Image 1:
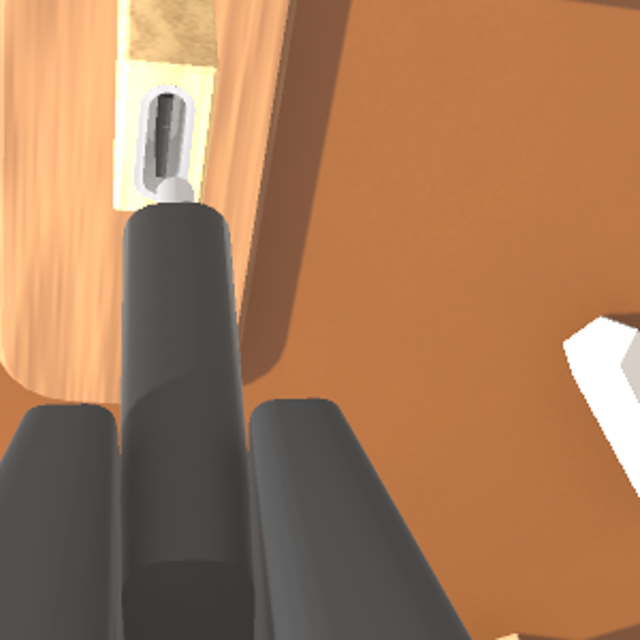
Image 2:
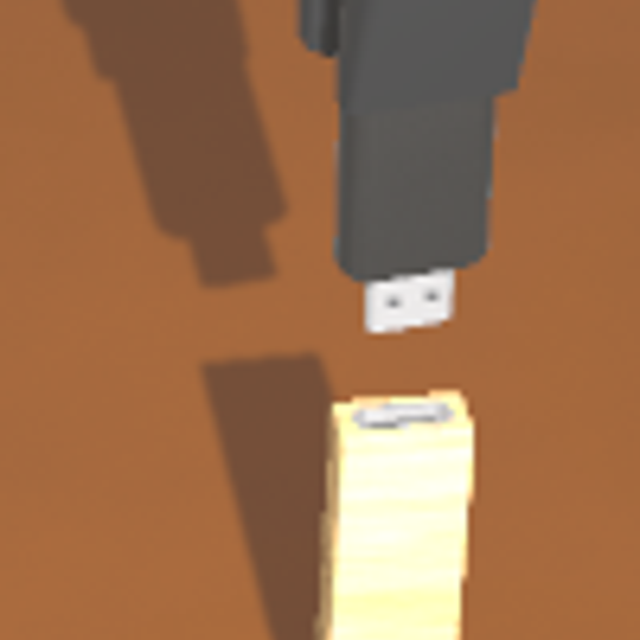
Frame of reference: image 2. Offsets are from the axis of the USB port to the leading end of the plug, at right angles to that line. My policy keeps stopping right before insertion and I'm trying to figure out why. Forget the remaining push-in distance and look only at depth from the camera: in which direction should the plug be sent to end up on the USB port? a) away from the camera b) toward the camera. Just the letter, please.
b
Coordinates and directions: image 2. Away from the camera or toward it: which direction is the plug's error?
Away from the camera.
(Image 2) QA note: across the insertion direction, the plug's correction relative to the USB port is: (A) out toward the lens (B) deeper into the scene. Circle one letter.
A
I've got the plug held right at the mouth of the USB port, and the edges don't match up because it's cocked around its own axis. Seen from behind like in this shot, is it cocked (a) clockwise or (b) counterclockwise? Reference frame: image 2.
b
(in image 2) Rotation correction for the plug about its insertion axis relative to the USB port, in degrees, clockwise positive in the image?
+7
